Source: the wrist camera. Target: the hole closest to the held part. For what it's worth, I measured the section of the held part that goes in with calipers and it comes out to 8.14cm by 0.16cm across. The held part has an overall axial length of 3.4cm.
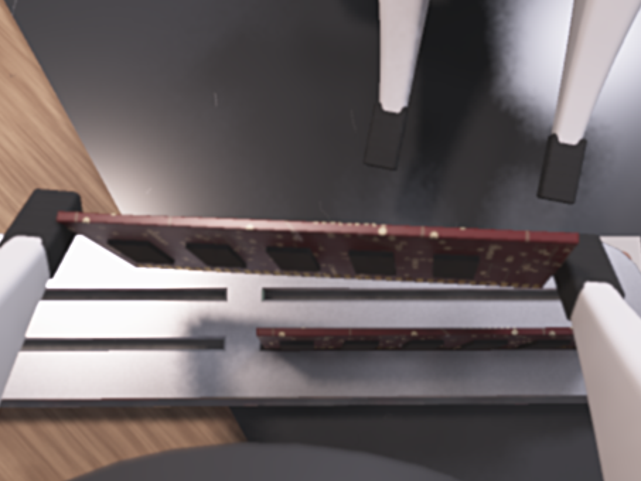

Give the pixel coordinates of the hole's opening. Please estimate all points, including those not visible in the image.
[431, 294]
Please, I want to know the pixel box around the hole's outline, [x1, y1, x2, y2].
[267, 289, 591, 299]
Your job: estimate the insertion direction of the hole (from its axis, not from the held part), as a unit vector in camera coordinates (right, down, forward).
[-0.06, 0.29, 0.95]
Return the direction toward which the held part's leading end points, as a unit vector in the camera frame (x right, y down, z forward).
[0.10, 0.33, 0.94]
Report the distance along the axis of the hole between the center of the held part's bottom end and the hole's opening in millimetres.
Unclear from nearly end-on: roughly 17 to 36 mm. A look from the side would settle it.
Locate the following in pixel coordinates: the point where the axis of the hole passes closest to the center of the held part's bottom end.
[459, 270]
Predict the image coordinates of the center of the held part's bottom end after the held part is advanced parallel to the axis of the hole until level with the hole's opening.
[327, 298]
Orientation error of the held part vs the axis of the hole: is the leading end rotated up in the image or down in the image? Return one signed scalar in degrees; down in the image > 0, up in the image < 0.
2
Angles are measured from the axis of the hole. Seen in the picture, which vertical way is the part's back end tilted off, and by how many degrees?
Up, 2°
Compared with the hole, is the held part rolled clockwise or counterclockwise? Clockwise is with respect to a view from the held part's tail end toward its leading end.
Clockwise
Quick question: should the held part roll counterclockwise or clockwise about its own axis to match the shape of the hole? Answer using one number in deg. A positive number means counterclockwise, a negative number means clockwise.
4
